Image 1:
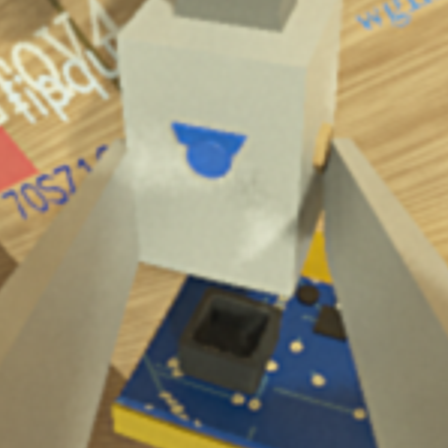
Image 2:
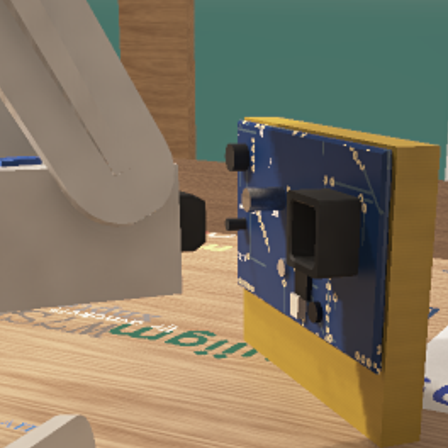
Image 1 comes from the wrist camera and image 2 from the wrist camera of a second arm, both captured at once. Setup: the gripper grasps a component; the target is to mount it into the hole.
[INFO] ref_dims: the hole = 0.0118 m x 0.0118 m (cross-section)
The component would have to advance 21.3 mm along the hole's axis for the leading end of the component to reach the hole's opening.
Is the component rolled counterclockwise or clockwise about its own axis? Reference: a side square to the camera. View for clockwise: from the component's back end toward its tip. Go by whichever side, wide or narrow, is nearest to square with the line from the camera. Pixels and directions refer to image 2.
Clockwise
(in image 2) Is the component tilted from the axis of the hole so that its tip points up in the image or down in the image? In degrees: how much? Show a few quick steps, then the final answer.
Tip at (198,219)
30 mm back along its center line: (38,229)
If it were straight, that would be at (36,227)
The difference has a component of 2.1 px down in the image
At about 5.72 px/mm, that's 2.1 / 5.72 = 0.4 mm
Its back end leans asin(0.4 / 30) = 1° that way, so its tip points up in the image
So: Up, 1°
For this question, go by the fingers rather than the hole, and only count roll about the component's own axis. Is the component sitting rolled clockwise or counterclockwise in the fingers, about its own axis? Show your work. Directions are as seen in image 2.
Across its tip, its midline runs from (197,198) to (199,239)
Square in the fingers, that would run from (195,198) to (201,239)
So it's rolled about 18° clockwise
So: Clockwise
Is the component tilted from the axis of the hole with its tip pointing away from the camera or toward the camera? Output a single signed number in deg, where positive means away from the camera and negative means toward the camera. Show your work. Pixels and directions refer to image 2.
If it were straight, the component would be seen about 72° from end-on
It's seen about 69° from end-on
Its back end leans 72 - 69 = 3° toward the camera, so its tip points away from the camera
So: 3
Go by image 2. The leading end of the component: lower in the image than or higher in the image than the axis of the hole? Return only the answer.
Higher
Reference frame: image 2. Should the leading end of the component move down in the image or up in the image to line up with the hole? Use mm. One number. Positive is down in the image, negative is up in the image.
3.9
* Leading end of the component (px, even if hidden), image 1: (236,264)
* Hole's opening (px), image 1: (231,325)
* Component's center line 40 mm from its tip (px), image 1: (236,57)
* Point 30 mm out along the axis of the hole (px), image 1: (240,209)
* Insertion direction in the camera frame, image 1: [-0.03, 0.82, 0.57]
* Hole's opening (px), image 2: (301,233)
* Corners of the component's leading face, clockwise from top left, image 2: (190,196), (205,200), (206,242), (191,237)
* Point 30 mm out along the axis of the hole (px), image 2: (156,242)
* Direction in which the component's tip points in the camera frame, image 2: [0.89, -0.13, 0.44]
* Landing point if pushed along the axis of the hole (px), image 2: (299,214)
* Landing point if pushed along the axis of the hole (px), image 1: (230,342)
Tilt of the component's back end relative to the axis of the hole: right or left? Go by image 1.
Left
